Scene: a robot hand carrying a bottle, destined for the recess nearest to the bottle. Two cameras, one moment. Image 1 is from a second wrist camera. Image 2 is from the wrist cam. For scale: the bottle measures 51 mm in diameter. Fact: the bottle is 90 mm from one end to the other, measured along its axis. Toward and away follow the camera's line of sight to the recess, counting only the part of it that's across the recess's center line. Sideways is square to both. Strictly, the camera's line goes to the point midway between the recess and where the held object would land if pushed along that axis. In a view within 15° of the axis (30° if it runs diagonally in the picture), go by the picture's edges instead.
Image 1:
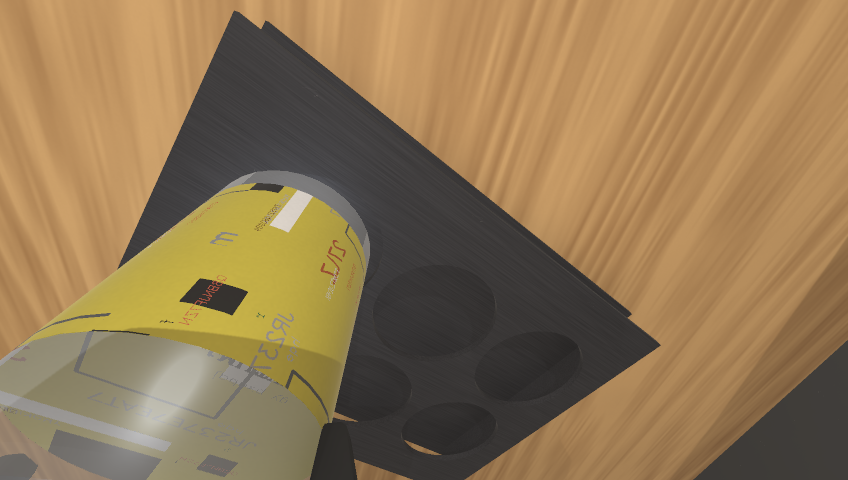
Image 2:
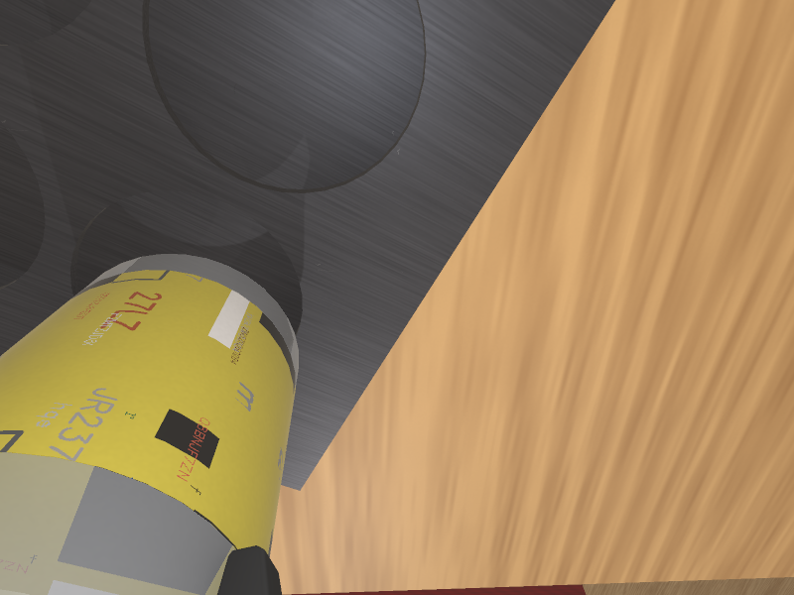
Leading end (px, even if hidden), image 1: (294, 241)
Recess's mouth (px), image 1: (309, 244)
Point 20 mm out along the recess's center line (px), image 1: (294, 274)
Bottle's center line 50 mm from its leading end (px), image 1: (213, 372)
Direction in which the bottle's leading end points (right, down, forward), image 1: [-0.01, -0.53, 0.85]
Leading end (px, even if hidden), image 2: (189, 353)
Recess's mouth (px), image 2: (190, 299)
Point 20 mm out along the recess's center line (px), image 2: (161, 344)
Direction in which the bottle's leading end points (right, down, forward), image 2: [-0.10, -0.41, 0.91]
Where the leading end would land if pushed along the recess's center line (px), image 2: (204, 326)
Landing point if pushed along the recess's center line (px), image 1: (304, 225)
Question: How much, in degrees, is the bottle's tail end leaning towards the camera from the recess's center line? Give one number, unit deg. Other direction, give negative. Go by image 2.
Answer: 4.7
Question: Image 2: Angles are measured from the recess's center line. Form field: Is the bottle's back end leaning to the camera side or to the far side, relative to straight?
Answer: The back end leans 4.7° to the camera side.
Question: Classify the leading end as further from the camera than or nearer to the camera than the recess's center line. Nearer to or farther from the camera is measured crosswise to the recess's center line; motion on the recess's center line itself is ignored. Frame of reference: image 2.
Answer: Further
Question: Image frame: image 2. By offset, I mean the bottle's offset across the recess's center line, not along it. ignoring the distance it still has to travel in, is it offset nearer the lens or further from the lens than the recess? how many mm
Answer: further from the lens, 5.2 mm
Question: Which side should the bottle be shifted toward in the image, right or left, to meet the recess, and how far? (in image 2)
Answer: Left, 6.2 mm
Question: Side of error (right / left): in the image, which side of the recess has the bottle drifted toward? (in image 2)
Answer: Right
